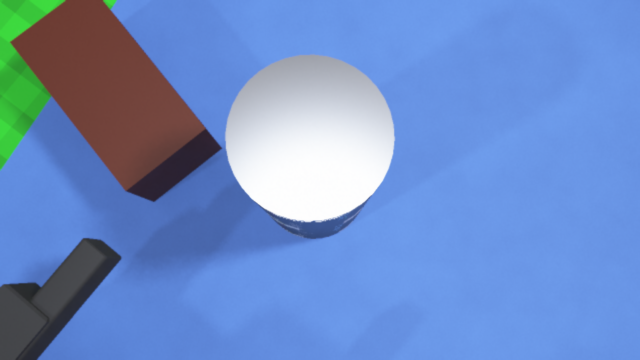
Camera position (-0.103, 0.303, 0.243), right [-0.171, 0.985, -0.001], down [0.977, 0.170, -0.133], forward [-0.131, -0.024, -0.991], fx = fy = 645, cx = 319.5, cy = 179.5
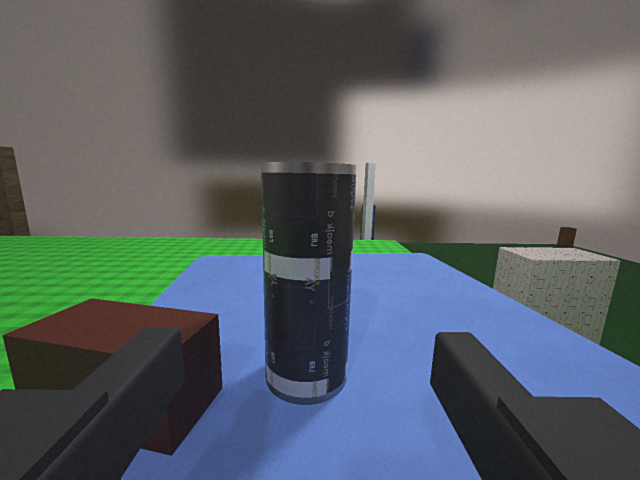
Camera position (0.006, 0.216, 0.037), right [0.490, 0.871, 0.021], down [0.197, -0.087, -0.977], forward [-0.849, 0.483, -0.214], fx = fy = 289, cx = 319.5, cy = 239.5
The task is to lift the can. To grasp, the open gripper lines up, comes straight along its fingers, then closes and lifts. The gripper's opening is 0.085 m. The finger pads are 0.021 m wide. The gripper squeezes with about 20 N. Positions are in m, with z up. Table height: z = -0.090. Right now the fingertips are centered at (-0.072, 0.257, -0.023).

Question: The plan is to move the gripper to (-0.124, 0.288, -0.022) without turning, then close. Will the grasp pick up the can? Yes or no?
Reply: No
